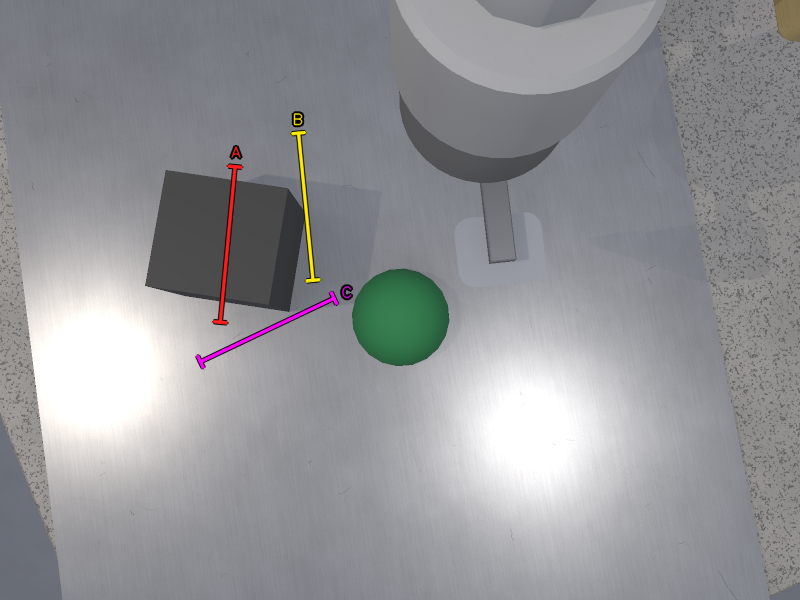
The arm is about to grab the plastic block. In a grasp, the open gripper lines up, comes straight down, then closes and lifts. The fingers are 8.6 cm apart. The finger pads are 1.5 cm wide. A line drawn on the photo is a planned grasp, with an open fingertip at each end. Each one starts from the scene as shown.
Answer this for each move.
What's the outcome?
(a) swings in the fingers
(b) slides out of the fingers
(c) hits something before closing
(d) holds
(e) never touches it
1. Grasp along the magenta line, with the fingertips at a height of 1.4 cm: b
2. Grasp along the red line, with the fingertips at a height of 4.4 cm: d
